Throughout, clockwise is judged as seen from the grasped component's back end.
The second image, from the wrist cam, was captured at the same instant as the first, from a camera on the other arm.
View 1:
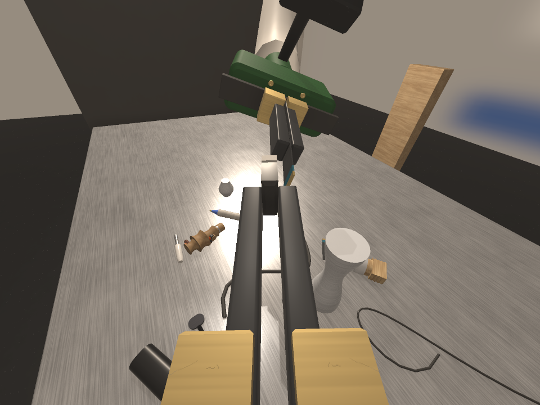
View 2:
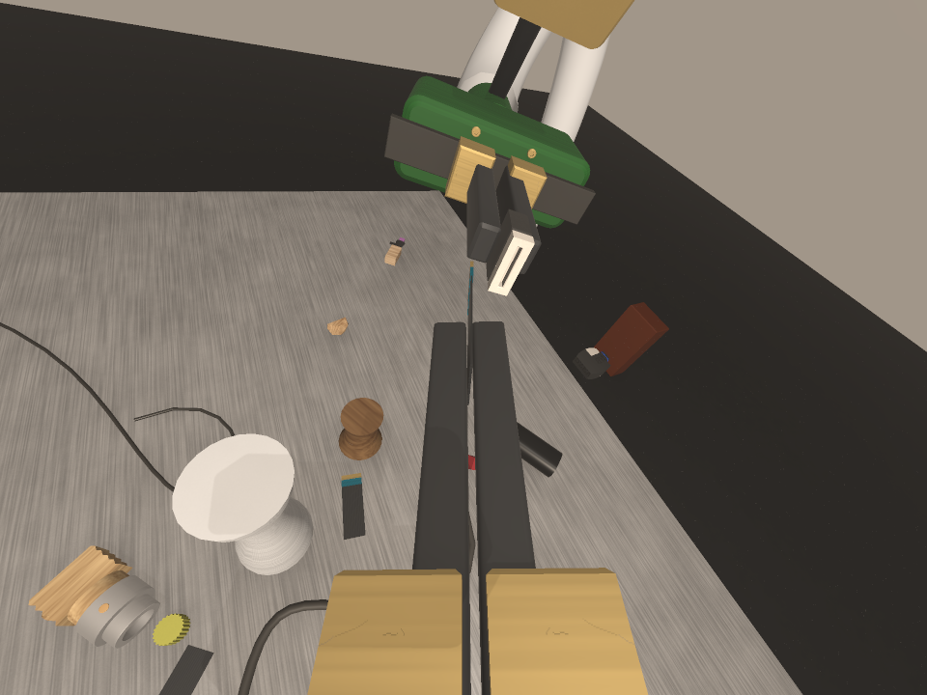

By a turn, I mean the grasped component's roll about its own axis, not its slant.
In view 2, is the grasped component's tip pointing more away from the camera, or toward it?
Away
